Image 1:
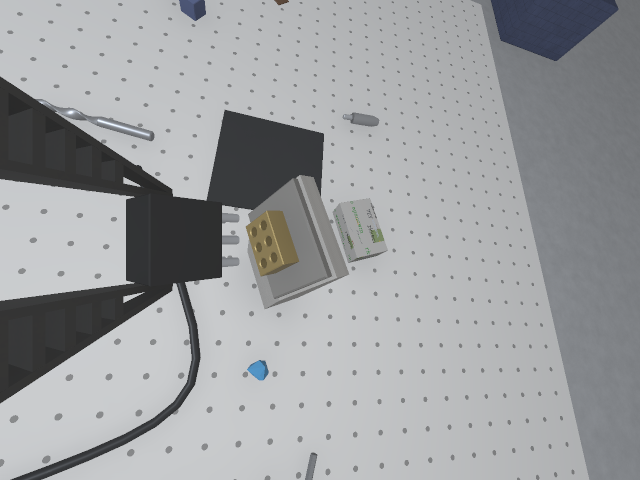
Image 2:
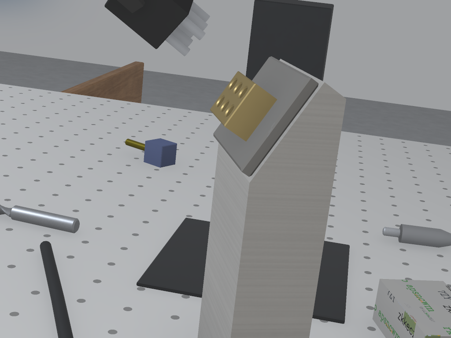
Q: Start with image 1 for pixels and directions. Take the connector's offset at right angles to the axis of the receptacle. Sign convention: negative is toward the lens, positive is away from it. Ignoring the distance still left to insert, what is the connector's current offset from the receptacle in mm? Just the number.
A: -10.0

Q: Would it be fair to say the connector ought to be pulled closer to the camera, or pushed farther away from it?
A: pushed

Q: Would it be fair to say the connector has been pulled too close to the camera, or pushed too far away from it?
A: pulled

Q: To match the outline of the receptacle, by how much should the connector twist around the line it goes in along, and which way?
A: Anticlockwise, 22°.

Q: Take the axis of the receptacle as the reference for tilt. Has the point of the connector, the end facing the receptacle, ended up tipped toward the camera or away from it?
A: Away from it

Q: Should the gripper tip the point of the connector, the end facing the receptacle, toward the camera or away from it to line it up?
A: Toward the camera

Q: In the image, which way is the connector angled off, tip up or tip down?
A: Tip down

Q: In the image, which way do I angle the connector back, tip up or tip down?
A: Tip up

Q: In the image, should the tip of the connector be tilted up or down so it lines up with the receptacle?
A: up

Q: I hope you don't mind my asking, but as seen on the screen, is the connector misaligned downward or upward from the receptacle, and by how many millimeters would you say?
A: Upward, 3.0 mm

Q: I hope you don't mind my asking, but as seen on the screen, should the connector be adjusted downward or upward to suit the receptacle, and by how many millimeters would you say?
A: Downward, 3.0 mm

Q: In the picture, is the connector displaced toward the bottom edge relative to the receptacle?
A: No
